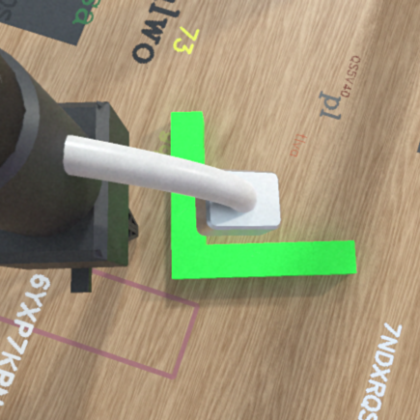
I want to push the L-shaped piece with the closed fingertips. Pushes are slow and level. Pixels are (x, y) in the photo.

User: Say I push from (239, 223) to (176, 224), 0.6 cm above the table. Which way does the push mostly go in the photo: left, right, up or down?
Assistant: left

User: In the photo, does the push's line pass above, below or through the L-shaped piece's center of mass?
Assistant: Through it

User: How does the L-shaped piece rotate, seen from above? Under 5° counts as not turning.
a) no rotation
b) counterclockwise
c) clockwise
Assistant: a
